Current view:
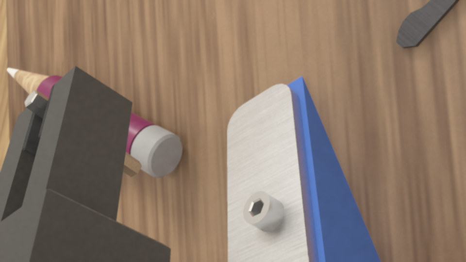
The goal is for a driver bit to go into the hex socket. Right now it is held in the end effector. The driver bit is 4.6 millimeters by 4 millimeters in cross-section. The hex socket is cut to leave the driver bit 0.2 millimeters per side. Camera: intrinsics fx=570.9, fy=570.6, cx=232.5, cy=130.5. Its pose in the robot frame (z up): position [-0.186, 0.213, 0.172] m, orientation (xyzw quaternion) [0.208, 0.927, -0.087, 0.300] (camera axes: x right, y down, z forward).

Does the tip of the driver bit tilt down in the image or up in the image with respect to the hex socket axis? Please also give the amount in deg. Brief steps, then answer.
Tip at (136, 169)
30 mm back along its center line: (38, 103)
If it were straight, that would be at (31, 113)
The difference has a component of 11.8 px up in the image
At about 4.51 px/mm, that's 11.8 / 4.51 = 2.6 mm
Its tail end leans asin(2.6 / 30) = 5° that way, so its tip points down in the image
Final answer: down, 5°
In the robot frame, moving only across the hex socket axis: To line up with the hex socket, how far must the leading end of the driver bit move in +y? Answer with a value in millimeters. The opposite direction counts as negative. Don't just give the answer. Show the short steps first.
Move down in the image ≈ -6.9 mm, along [0.67, 0.65, 0.35]
Move away from the camera ≈ -3.5 mm, along [0.74, -0.59, -0.32]
y: -6.9 × 0.65 + -3.5 × -0.59 = -2.4 mm
Final answer: -2.4
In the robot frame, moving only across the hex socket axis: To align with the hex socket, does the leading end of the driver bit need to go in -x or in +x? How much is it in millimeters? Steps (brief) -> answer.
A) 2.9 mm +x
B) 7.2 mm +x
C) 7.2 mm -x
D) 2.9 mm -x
Move down in the image ≈ -6.9 mm, along [0.67, 0.65, 0.35]
Move away from the camera ≈ -3.5 mm, along [0.74, -0.59, -0.32]
x: -6.9 × 0.67 + -3.5 × 0.74 = -7.2 mm
Final answer: C
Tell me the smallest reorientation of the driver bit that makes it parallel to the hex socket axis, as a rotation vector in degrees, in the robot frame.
[-3, 3, 2]
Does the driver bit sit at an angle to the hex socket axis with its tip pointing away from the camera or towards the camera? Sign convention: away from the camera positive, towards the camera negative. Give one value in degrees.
1
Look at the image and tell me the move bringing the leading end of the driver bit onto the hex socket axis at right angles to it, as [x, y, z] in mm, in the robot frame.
[-7.3, -2.4, -1.3]
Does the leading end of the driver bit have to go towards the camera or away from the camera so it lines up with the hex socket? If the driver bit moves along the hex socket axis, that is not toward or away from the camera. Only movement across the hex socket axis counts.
towards
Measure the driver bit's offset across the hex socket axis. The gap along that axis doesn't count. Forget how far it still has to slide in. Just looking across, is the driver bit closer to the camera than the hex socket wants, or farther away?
farther away
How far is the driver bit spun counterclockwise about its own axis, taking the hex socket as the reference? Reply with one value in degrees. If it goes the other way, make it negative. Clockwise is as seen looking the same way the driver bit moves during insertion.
1
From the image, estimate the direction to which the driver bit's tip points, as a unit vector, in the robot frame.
[0.07, 0.52, -0.85]
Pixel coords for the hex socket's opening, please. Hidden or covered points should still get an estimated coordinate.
(256, 207)
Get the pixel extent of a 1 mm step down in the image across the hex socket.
3.5
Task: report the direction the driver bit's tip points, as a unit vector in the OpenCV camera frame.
[0.63, 0.53, 0.57]
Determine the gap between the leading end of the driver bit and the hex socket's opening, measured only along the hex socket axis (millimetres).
38.3 mm
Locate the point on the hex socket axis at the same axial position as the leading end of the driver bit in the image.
(155, 149)
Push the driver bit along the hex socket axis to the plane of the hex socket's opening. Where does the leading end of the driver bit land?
(237, 224)
